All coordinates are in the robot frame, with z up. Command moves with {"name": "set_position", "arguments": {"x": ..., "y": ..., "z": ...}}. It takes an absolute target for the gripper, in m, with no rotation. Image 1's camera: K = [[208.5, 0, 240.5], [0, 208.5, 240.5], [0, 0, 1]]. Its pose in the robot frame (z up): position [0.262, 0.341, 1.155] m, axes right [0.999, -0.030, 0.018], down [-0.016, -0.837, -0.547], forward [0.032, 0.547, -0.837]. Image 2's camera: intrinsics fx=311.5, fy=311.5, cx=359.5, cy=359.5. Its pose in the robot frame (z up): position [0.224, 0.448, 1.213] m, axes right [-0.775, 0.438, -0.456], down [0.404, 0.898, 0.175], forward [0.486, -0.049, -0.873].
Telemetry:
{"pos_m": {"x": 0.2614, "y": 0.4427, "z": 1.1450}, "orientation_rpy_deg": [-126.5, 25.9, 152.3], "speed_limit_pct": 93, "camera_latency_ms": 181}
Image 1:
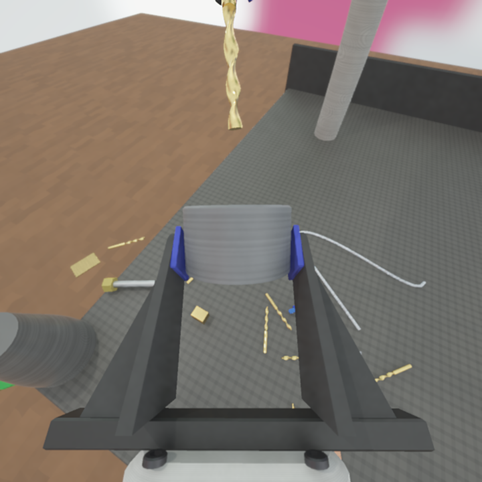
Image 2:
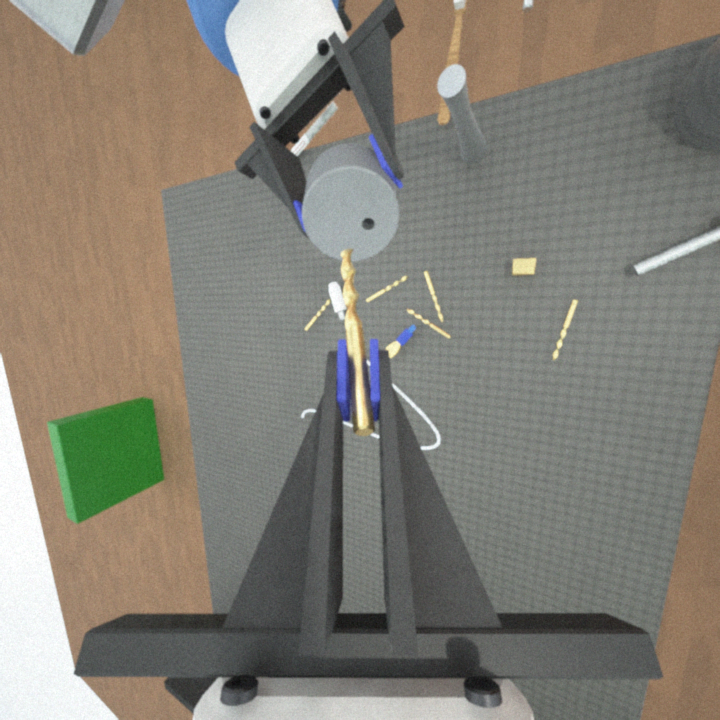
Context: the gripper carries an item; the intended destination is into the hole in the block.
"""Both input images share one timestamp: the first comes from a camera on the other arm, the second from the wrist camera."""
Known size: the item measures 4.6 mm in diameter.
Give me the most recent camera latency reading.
181 ms
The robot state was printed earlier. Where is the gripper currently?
{"x": 0.2614, "y": 0.4427, "z": 1.1450}
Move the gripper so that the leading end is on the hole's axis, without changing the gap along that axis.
{"name": "set_position", "arguments": {"x": 0.2577, "y": 0.4483, "z": 1.1386}}
